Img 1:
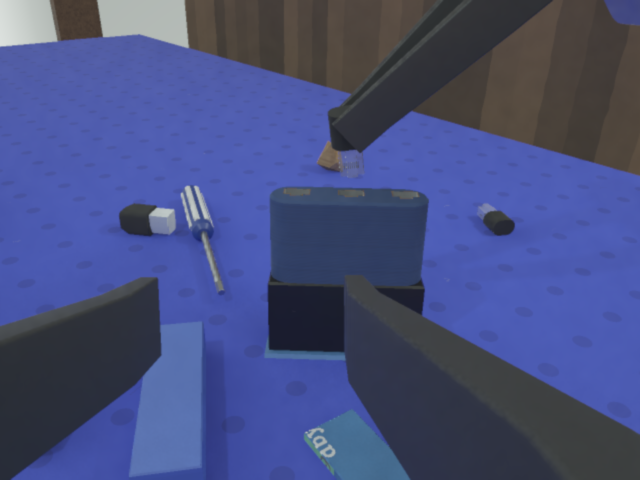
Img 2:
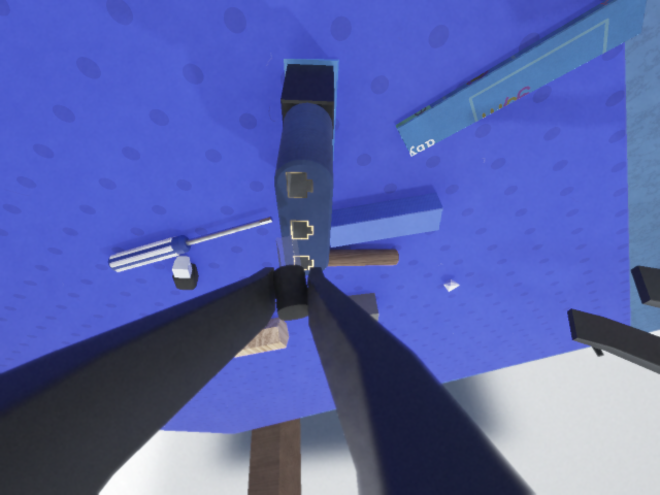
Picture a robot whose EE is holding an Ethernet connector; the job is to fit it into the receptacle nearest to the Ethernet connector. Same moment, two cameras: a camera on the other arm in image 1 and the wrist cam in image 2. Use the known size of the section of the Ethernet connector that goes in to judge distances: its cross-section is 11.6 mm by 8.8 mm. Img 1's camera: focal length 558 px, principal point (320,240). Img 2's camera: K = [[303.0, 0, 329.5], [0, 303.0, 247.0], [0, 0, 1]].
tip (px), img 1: (352,172)
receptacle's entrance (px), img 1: (351,192)
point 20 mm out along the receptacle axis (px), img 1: (352,153)
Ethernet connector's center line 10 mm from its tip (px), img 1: (350,154)
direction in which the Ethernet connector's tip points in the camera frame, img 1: [0.12, 0.81, 0.57]
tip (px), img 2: (284,243)
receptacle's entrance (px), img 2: (299,229)
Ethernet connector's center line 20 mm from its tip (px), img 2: (290,284)
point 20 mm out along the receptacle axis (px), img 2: (297,265)
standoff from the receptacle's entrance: 8 mm
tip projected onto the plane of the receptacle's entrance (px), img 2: (286,229)
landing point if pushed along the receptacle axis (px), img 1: (351,188)
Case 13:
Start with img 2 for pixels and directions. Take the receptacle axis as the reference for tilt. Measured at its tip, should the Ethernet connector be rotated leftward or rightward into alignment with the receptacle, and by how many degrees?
Rightward, 12°
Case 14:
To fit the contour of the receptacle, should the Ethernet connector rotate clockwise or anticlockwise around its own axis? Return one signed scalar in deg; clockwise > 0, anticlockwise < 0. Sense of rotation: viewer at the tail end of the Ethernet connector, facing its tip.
3
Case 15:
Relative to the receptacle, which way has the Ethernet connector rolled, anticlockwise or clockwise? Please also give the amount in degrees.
3° anticlockwise
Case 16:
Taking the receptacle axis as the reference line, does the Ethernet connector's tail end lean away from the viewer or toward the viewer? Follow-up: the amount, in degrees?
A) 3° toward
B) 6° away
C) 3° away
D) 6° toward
B
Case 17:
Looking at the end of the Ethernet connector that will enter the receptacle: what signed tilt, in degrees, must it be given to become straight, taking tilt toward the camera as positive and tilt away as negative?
-6°
